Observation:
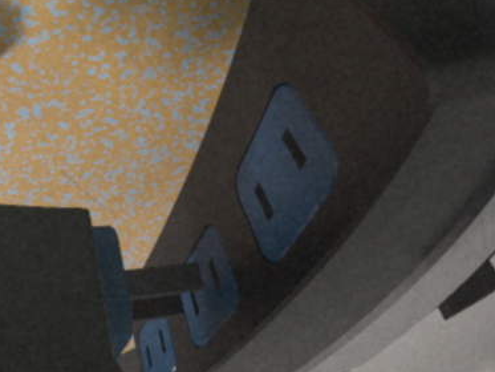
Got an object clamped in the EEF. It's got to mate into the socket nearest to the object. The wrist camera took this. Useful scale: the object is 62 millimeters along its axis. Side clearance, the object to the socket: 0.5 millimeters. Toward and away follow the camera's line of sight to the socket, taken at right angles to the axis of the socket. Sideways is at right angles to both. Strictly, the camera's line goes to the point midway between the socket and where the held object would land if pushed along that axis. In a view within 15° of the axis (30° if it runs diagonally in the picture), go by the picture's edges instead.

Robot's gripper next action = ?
It's lined up and straight, so guide it straight in.

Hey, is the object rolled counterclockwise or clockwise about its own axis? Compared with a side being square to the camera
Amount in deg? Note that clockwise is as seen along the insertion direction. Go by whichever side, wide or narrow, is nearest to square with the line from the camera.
counterclockwise, 25°

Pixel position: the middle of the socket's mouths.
[204, 289]

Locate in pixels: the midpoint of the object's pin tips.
[190, 289]

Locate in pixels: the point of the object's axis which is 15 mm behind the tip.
[120, 298]

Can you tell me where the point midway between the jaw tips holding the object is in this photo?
[7, 274]

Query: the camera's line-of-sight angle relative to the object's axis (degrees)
67°

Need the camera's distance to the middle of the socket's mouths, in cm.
11.1 cm

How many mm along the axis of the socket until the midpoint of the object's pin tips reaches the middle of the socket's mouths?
3.0 mm

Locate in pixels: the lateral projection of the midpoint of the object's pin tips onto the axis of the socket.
[190, 291]

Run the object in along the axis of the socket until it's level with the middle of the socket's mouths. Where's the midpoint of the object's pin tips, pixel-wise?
[203, 287]
